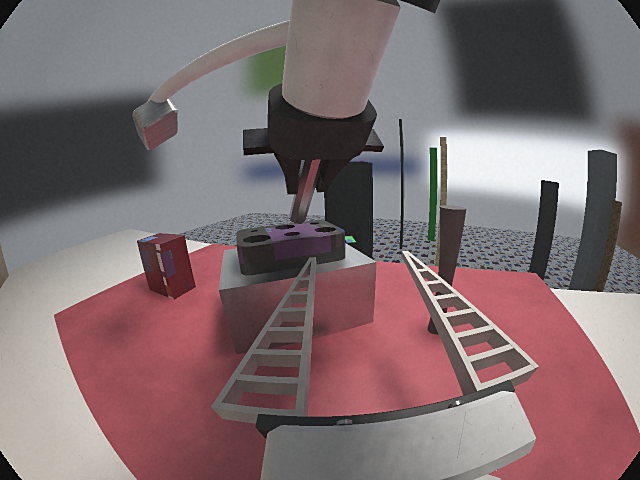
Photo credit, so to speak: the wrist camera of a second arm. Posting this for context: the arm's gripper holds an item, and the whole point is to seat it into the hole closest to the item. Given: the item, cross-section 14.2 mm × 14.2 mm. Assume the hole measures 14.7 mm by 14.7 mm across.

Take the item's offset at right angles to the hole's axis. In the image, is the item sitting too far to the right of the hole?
Yes
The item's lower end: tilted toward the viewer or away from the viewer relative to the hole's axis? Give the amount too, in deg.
36° away
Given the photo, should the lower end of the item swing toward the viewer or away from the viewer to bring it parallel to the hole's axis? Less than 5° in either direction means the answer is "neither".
Toward
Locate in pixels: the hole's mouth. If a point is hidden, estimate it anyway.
[292, 233]
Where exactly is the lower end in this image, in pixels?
[297, 218]
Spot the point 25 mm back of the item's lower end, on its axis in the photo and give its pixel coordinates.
[302, 197]
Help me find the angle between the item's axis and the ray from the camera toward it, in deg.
46
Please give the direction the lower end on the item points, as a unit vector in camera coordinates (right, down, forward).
[-0.25, 0.63, 0.74]
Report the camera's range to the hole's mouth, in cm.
22.1 cm
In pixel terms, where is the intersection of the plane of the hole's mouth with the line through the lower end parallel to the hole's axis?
[298, 233]
